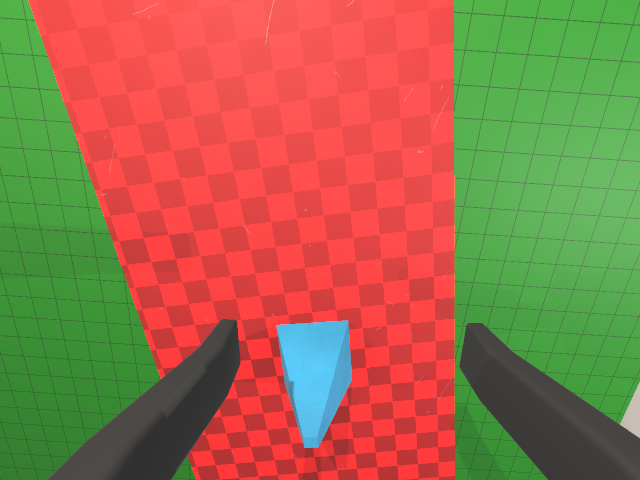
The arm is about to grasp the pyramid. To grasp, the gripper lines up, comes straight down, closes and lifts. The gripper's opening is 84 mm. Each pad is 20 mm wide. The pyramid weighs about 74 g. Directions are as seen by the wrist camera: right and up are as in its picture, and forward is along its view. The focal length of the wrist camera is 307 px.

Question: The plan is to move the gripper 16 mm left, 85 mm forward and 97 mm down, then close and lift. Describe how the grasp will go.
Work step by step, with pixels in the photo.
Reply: Open fingertips: (249, 446) and (377, 449)
Their height above the table: 48 mm
Way in: clear.
Between the pads: nothing. They close 14 mm to the side of it.
Answer: The fingers miss it, and close on air.

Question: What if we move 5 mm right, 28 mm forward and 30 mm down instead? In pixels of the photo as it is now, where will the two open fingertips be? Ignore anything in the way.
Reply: (265, 386) and (445, 390)

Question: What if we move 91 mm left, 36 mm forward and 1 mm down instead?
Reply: (75, 320) and (243, 323)

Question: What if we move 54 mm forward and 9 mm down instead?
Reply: (264, 326) and (417, 328)

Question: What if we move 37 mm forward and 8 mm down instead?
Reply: (258, 333) and (427, 336)

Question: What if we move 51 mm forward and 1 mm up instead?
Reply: (264, 309) and (419, 311)

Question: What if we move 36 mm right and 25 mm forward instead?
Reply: (332, 324) and (517, 327)

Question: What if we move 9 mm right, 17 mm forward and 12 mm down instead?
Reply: (271, 358) and (466, 361)

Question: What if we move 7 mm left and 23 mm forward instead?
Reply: (236, 325) and (422, 328)
